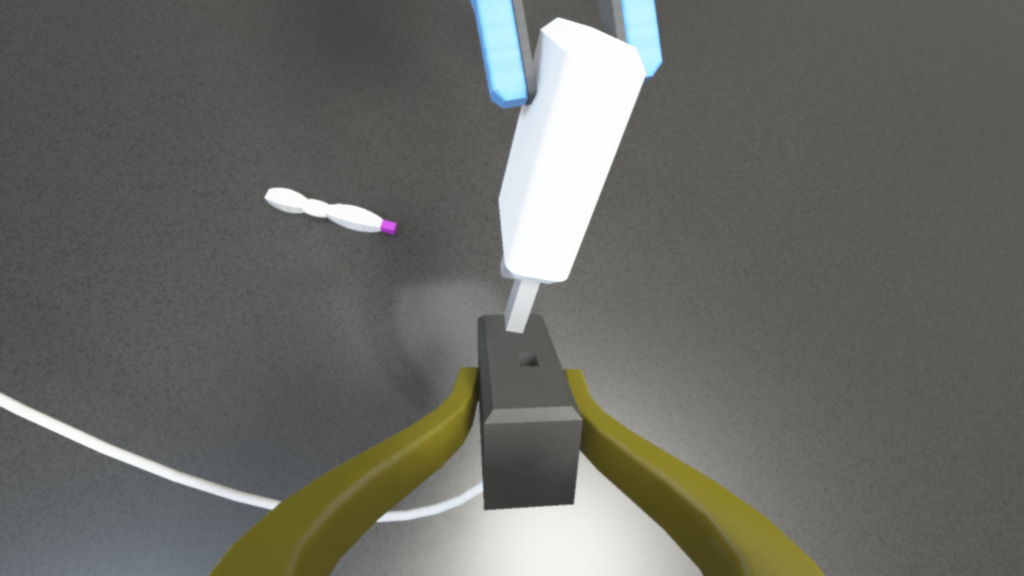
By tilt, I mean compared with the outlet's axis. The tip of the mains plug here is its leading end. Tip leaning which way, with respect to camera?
Away from the camera.
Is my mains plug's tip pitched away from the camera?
Yes.
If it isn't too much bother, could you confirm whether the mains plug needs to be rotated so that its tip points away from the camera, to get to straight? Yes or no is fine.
No
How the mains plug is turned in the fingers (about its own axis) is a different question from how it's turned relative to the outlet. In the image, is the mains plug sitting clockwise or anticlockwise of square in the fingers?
clockwise
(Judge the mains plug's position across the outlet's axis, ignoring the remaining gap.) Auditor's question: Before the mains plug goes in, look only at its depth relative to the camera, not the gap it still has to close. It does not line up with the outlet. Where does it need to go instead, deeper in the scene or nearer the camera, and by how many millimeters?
Deeper in the scene, 2.0 mm
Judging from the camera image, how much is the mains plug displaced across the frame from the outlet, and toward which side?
3.7 mm toward the left
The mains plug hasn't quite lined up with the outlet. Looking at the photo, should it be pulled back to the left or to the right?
It should be pulled back to the right.
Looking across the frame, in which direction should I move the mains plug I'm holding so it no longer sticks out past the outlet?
To the right.
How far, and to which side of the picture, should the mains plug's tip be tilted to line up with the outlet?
13° to the right
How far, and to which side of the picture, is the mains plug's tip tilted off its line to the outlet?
13° to the left
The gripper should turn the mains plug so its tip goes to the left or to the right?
So the tip goes to the right.
